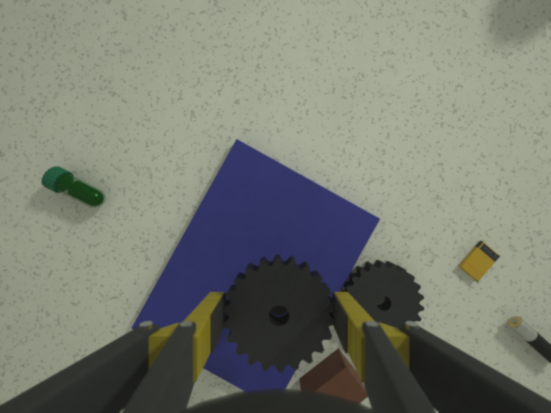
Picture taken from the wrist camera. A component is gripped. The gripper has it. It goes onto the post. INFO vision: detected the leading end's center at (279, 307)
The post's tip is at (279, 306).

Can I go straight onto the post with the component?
Yes. It's lined up and straight, so push it straight on.
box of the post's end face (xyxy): [269, 297, 288, 316]
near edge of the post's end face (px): (279, 297)
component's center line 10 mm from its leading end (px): (279, 314)
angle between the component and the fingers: 0°
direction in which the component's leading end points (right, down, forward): [0.00, 0.00, 1.00]
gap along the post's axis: 0 mm
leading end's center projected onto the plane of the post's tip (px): (279, 306)
